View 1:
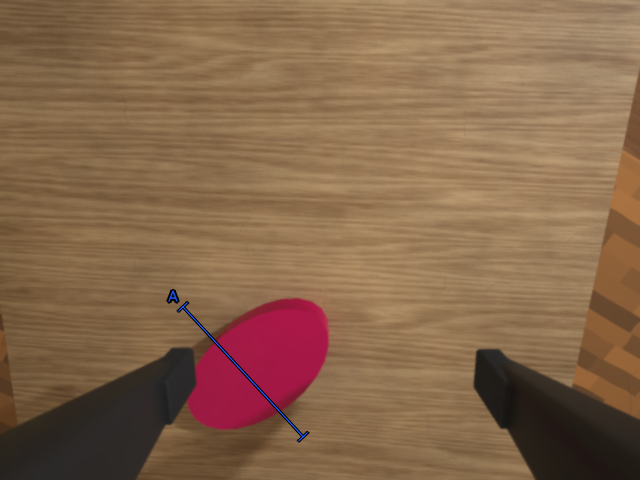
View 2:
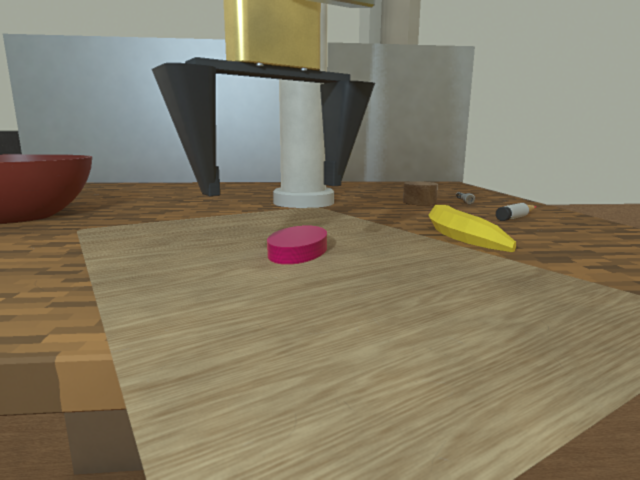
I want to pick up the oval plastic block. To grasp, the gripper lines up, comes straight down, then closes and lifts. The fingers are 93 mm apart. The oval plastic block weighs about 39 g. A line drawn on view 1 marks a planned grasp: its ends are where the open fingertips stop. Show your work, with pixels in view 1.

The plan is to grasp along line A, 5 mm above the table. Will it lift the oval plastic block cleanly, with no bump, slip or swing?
Open fingertips: (182, 306) and (303, 436)
Way in: clear.
The fingers overlap it by 9 mm from their tips.
Width at the pads: 46 mm
Once gripped, the pads press on it about 5° from head-on.
Weight: about 39 g
Center of mass: (258, 363), 10 mm horizontally from the middle of where it's gripped
The pads can hold that.
Answer: Yes.
